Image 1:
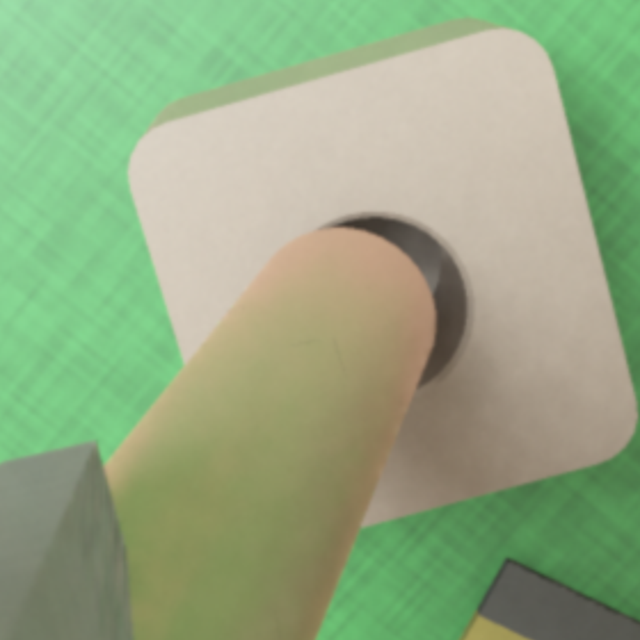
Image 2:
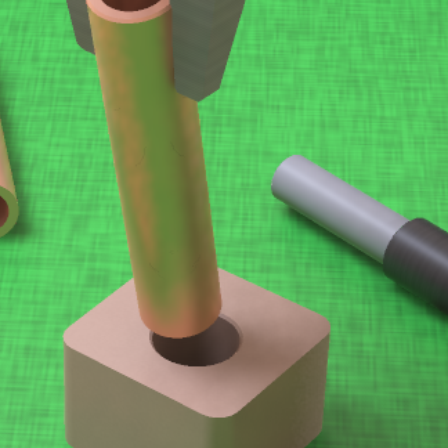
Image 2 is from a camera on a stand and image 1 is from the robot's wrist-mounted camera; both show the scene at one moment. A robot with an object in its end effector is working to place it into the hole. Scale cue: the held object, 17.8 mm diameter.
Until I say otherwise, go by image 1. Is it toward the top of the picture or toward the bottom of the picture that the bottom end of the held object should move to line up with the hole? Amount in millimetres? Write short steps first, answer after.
Tip at (342, 318), hole at (373, 311)
Gap along the axis ≈ 9.3 mm
Pushed straight in, it lands at (338, 298)
Its miss has a component of 12.9 px toward the top of the picture
Scale that way ≈ 9.72 px/mm
Offset = 12.9 / 9.72 = 1.3 mm
Answer: down, 1.3 mm
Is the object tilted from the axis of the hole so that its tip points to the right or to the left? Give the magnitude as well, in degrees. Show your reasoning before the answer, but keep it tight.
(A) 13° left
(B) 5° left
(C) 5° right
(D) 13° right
Tip at (342, 318)
50 mm back along its center line: (209, 547)
If it were straight, that would be at (374, 483)
The difference has a component of 164.7 px to the left
At about 15.14 px/mm, that's 164.7 / 15.14 = 10.9 mm
Its rear end leans asin(10.9 / 50) = 13° that way, so its tip points to the right
Answer: D
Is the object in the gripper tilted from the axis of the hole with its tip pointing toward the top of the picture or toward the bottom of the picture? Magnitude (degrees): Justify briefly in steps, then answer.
Tip at (342, 318)
50 mm back along its center line: (209, 547)
If it were straight, that would be at (374, 483)
The difference has a component of 71.0 px toward the bottom of the picture
At about 14.34 px/mm, that's 71.0 / 14.34 = 5.0 mm
Its rear end leans asin(5.0 / 50) = 6° that way, so its tip points toward the top of the picture
Answer: up, 6°
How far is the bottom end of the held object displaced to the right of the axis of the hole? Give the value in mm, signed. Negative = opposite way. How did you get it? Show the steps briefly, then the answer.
Tip at (342, 318), hole at (373, 311)
Gap along the axis ≈ 9.3 mm
Pushed straight in, it lands at (338, 298)
Its miss has a component of 35.2 px to the left
Scale that way ≈ 9.97 px/mm
Offset = 35.2 / 9.97 = 3.5 mm
Answer: -3.5
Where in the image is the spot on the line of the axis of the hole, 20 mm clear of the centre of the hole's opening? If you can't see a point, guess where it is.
(387, 358)
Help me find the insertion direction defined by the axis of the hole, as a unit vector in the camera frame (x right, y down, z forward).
[0.00, -0.21, 0.98]
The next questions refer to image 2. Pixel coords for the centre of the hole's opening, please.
(196, 336)
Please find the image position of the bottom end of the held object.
(180, 305)
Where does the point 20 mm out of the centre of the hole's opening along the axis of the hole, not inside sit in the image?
(198, 262)
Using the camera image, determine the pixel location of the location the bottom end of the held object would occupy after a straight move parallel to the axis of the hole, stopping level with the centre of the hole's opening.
(179, 339)
